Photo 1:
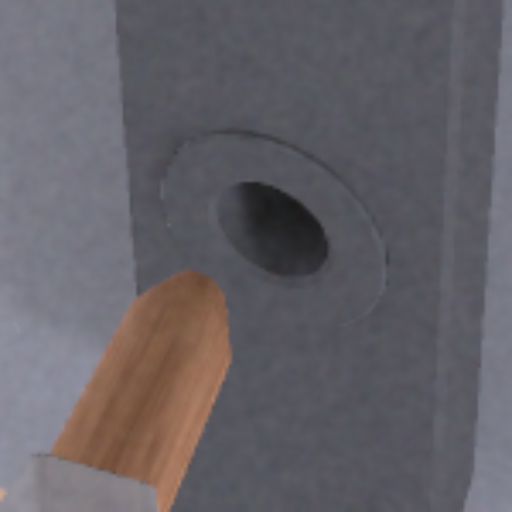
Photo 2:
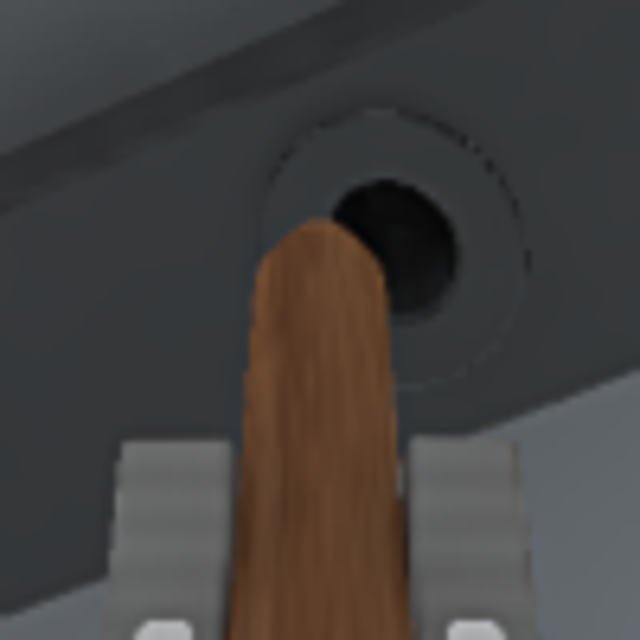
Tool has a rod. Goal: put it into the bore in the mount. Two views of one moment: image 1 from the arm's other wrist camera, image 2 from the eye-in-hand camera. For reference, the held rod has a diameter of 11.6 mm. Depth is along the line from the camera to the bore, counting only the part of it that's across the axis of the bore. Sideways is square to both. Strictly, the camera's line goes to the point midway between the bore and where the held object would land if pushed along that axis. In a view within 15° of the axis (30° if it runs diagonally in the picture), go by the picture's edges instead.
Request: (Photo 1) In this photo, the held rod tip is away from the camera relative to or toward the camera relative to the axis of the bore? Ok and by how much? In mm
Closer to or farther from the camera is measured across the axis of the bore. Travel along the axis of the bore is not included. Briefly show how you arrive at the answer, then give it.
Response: Photo 1: tip at (196, 297), bore at (268, 235)
Photo 2: tip at (320, 256), bore at (389, 251)
Let g be the gap along the axis, d the offset away from photo 1's camera, and s the offset to the right in photo 1
s ≈ -3.7 mm
In photo 1 it looks 9.6 mm out along the axis: 0.76 g + 0.65 d + 0.01 s = 9.6
In photo 2 it looks -5.8 mm across the axis (right is positive): -0.91 d + 0.42 s = -5.8
Solving: g = 8.7 mm, d = 4.7 mm
So: 4.7 mm away
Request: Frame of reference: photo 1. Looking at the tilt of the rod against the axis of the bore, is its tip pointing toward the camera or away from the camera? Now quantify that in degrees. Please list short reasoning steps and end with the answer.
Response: If it were straight, the rod would be seen about 53° from end-on
It's seen about 41° from end-on
Its rear end leans 53 - 41 = 12° toward the camera, so its tip points away from the camera
So: 12 degrees away
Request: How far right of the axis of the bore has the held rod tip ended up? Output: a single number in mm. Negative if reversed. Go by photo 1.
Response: -3.7
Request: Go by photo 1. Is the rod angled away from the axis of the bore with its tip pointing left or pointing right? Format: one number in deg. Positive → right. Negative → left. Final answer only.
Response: -2
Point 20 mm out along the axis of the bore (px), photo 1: (197, 376)
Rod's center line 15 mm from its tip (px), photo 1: (150, 393)
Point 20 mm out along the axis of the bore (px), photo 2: (351, 363)
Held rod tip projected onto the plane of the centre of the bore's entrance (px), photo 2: (338, 213)
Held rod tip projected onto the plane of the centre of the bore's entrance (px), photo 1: (226, 240)
